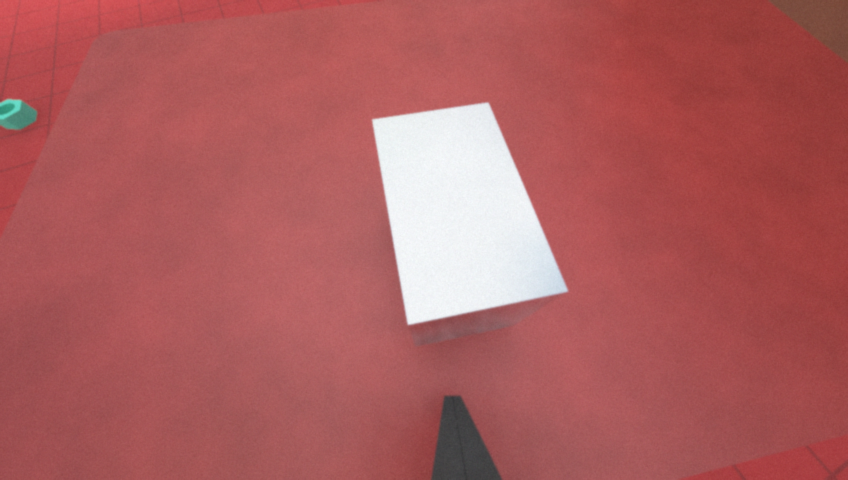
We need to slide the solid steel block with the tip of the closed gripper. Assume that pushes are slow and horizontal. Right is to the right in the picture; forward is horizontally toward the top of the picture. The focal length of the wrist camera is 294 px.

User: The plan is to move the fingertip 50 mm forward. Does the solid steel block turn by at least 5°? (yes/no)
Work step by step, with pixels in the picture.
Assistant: The push goes from [452, 401] to [448, 293].
In the picture, it goes mostly up.
The center of mass is at [449, 232]. Projected to the push's height, it's at [446, 250].
The push's line passes through the center of mass.
Pushing up, through the center of mass, slides it with almost no turn.
Answer: no
